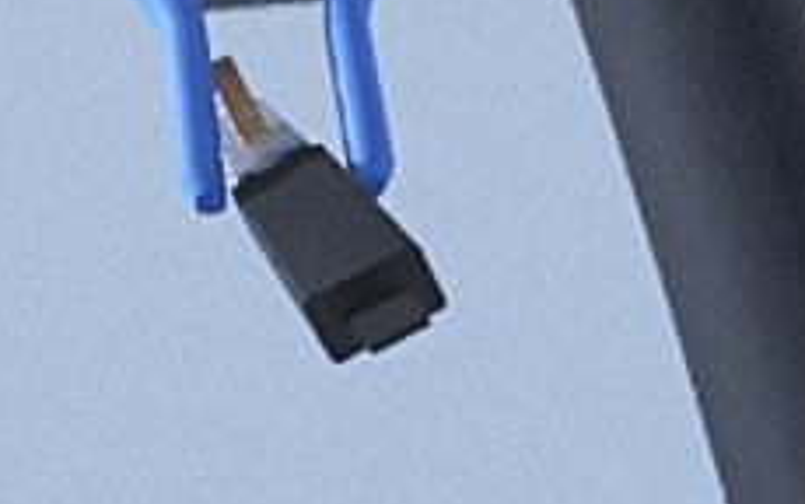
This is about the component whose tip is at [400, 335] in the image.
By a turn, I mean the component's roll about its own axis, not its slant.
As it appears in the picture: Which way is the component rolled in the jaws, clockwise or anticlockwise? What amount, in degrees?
Anticlockwise, 22°
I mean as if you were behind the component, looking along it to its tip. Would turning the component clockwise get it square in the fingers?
No
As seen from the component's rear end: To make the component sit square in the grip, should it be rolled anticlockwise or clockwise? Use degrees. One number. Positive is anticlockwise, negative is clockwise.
22
